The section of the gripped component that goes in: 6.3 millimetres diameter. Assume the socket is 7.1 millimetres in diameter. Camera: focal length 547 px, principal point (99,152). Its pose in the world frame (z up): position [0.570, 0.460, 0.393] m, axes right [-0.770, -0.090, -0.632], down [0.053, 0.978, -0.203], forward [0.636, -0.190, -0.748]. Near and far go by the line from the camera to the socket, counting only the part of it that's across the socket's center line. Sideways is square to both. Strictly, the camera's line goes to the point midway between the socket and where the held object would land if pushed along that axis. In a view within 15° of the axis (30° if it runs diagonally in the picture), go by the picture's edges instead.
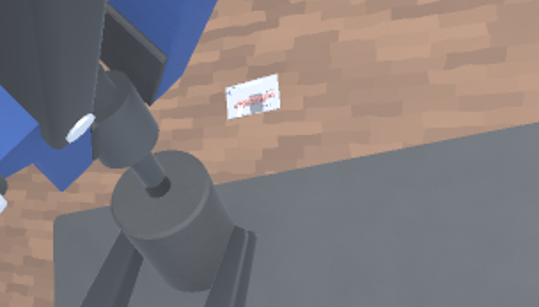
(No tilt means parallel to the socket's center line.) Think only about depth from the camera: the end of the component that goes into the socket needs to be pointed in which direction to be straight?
Away from the camera
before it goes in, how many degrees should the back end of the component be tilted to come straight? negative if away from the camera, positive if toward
+2°
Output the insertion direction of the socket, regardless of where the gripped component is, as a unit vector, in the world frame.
[0.13, 0.41, -0.90]
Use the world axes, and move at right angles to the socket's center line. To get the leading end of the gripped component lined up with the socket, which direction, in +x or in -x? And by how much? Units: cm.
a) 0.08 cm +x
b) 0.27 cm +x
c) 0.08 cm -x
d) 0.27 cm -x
b
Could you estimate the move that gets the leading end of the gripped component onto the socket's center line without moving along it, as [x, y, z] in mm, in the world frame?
[2.7, -2.4, -0.7]
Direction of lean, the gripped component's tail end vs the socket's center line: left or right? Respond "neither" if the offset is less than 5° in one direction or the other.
neither
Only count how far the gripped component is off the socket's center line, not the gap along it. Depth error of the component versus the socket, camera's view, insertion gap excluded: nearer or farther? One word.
nearer
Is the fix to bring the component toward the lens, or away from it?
Away from the lens, 3.7 mm.
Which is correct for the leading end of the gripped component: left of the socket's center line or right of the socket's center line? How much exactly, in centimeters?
right, 0.03 cm
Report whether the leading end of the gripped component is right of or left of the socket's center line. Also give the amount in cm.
right, 0.03 cm
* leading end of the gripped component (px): (153,177)
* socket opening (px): (158,186)
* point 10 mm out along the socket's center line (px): (144,164)
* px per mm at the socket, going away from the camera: 2.9
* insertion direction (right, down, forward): [0.43, 0.59, 0.68]
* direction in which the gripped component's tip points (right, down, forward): [0.47, 0.59, 0.66]
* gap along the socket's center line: 0.81 cm
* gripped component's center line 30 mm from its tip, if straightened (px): (101,97)
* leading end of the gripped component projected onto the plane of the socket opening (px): (165,195)
